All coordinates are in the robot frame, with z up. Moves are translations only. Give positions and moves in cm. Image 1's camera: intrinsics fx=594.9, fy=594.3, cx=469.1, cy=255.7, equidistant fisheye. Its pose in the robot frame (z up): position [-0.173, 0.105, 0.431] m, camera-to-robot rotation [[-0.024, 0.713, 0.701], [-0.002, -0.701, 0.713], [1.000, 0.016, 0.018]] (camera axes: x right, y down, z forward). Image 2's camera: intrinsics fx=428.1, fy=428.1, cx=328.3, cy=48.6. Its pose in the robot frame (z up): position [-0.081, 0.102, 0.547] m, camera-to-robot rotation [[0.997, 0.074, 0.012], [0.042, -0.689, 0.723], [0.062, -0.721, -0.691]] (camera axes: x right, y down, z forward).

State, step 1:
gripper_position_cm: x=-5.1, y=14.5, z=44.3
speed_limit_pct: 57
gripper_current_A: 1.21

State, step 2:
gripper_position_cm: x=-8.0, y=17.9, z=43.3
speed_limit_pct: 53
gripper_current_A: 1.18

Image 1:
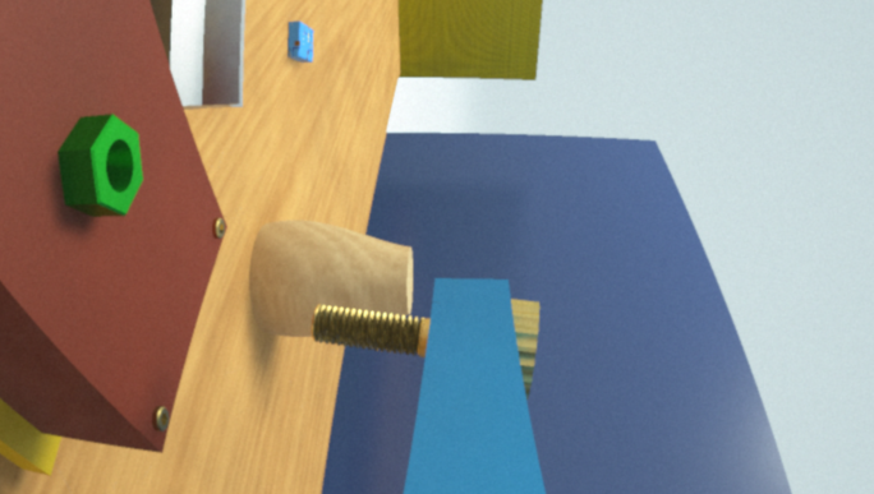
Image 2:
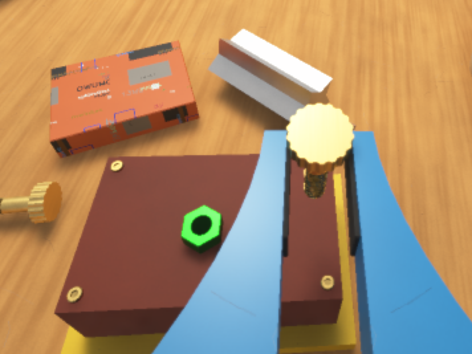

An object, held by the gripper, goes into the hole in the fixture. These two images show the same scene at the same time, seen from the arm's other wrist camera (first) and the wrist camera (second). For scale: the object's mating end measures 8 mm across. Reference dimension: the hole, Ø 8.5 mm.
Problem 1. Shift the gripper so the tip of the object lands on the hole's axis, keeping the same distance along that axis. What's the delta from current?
x=-4.3, y=-0.5, z=0.0
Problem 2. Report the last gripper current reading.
1.18 A
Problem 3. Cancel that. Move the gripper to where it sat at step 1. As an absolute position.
x=-5.1, y=14.5, z=44.3
